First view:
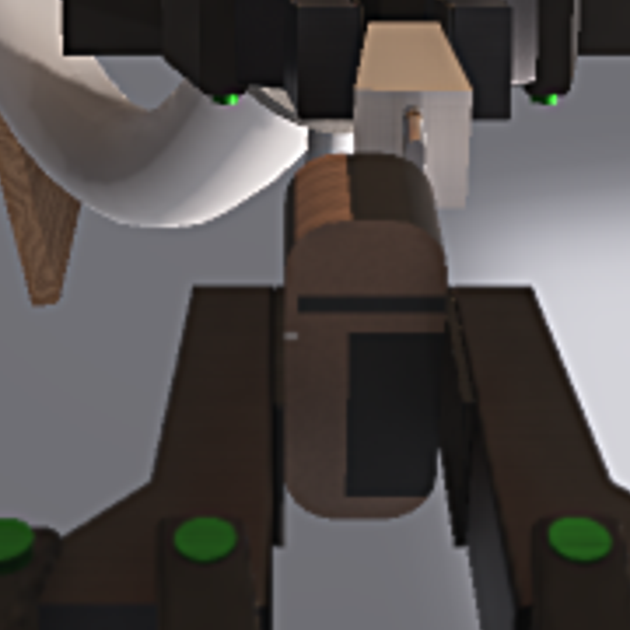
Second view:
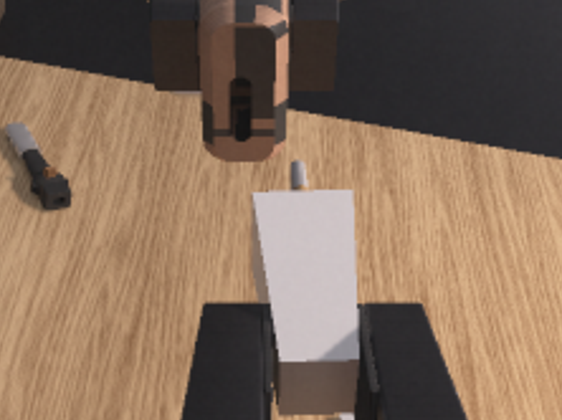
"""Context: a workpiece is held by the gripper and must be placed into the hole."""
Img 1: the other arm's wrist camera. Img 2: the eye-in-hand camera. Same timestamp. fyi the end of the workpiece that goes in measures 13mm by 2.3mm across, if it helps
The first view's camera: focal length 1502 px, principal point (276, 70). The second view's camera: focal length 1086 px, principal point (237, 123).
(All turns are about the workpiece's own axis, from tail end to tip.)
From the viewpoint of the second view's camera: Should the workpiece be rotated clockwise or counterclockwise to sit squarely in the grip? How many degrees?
0 degrees
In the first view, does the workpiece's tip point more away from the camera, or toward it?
Toward
